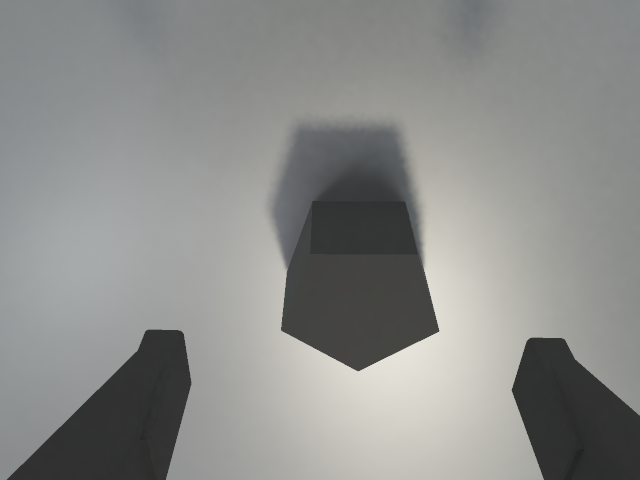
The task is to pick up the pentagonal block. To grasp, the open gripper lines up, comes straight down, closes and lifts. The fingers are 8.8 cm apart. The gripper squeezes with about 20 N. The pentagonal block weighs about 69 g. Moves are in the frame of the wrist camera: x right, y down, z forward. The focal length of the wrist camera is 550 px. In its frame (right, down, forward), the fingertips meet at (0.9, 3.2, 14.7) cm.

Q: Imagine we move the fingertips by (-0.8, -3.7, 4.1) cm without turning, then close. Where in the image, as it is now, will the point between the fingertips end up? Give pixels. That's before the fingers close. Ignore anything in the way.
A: (323, 226)

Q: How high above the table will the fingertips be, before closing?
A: 2.4 cm

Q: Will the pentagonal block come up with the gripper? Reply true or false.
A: false
